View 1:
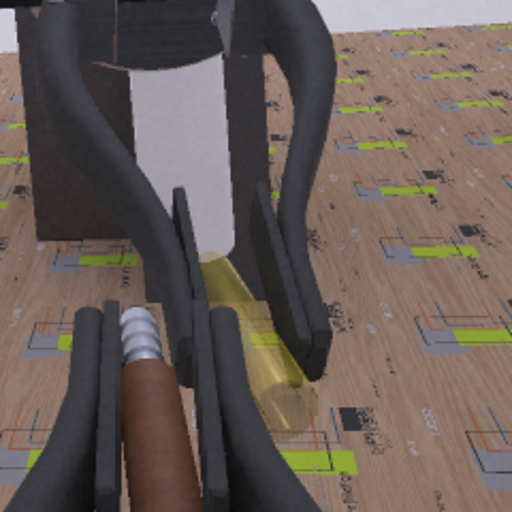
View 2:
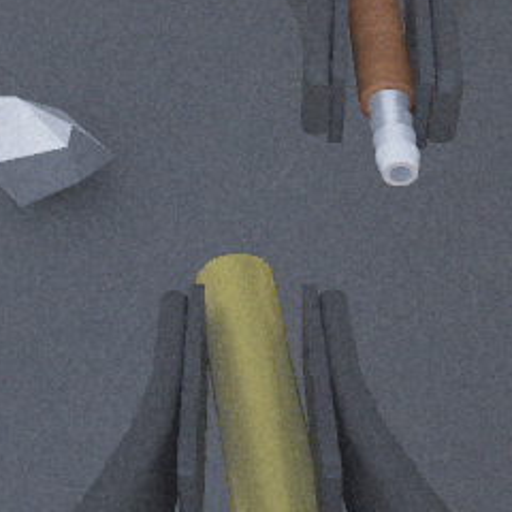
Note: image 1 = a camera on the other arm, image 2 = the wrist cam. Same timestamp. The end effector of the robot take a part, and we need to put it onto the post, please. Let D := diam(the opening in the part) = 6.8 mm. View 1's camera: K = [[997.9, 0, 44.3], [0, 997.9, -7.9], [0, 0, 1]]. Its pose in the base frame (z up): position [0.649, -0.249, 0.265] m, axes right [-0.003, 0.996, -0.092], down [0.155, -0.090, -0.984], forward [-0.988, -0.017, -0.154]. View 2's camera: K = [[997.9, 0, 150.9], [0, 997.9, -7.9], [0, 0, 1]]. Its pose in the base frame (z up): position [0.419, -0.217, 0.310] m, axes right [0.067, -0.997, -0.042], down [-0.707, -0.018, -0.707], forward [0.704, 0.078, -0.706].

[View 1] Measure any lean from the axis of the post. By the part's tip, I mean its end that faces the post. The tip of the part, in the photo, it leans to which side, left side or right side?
right
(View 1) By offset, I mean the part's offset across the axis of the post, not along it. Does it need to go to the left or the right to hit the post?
left
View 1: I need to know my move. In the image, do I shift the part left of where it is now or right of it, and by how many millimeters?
Left of it, 19.3 mm
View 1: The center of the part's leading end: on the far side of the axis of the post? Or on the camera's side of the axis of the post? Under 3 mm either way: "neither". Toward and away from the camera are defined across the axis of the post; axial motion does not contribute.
Far side
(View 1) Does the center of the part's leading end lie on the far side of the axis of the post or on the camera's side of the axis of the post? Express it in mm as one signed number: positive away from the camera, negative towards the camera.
25.2
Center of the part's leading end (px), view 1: [285, 412]
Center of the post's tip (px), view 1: [136, 320]
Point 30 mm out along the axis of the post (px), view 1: [120, 222]
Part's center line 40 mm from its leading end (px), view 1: [205, 278]
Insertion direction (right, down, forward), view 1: [0.01, 0.29, -0.96]
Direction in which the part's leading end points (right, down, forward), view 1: [0.17, 0.27, -0.95]
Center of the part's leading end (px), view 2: [233, 277]
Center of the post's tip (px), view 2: [400, 174]
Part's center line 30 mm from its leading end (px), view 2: [269, 464]
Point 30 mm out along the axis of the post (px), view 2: [431, 363]
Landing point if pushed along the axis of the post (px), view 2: [233, 263]
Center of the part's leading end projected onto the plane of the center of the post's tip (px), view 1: [289, 423]
